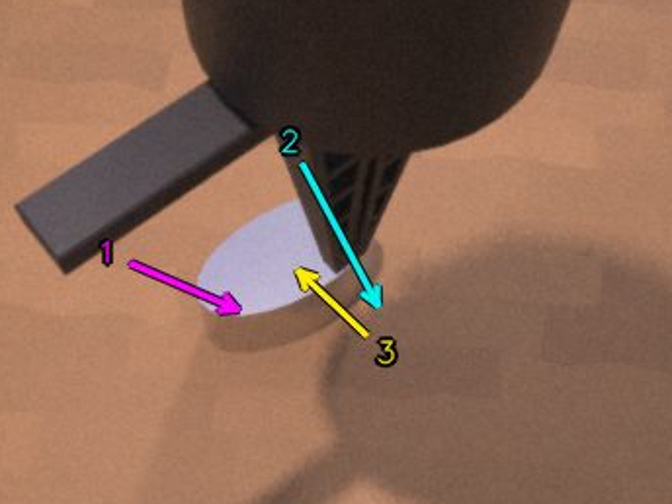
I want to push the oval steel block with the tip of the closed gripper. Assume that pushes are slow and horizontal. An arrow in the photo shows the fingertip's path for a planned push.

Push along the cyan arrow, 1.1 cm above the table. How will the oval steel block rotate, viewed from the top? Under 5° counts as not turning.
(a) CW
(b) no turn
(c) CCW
a
